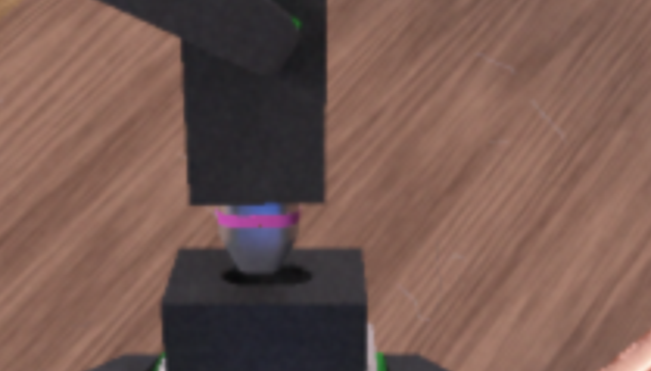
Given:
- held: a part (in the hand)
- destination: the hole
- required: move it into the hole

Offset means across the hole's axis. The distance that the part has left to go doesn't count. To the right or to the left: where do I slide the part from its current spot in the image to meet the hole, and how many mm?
To the right, 0.8 mm
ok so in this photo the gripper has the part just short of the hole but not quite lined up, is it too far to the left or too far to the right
too far to the left
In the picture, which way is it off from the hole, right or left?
left
